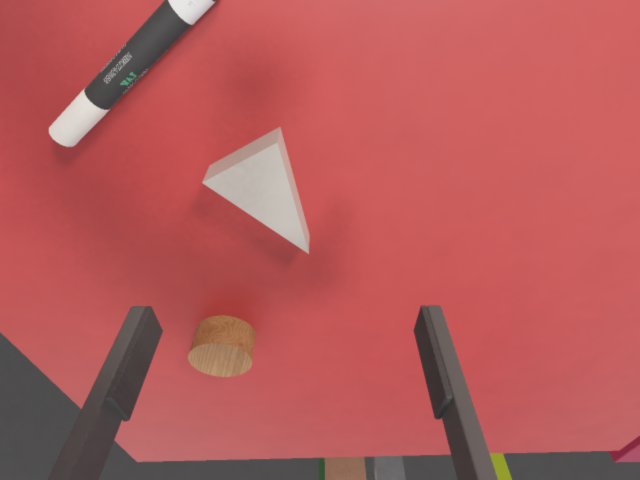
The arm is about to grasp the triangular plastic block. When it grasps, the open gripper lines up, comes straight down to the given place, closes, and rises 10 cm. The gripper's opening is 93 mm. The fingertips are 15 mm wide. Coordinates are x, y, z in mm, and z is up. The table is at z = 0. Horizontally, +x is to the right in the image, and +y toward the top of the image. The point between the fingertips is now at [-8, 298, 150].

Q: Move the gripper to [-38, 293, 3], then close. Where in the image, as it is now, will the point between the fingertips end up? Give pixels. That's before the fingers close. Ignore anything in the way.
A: [255, 144]

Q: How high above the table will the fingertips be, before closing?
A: 3 mm

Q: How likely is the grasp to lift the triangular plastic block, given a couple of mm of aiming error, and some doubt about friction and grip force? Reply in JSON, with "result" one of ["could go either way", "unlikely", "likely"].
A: {"result": "could go either way"}

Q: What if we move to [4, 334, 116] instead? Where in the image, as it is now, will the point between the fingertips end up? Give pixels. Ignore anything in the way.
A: [318, 183]

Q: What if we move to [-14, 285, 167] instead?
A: [268, 380]

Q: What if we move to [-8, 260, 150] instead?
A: [293, 372]

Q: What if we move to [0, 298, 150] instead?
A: [308, 317]
